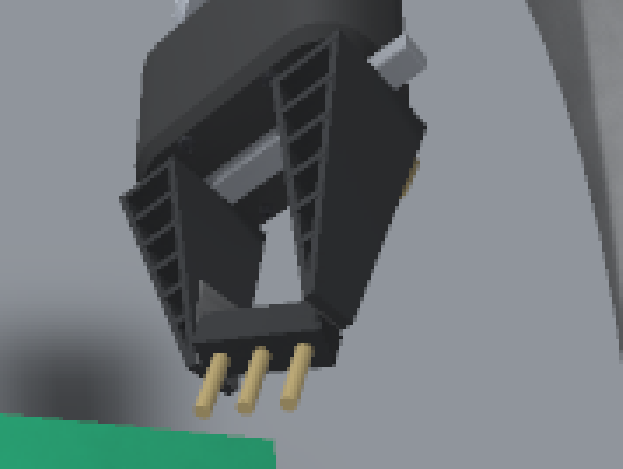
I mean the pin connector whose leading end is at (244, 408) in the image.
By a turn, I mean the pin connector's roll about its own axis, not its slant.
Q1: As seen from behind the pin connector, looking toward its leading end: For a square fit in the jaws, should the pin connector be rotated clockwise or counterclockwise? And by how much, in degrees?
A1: clockwise, 23°
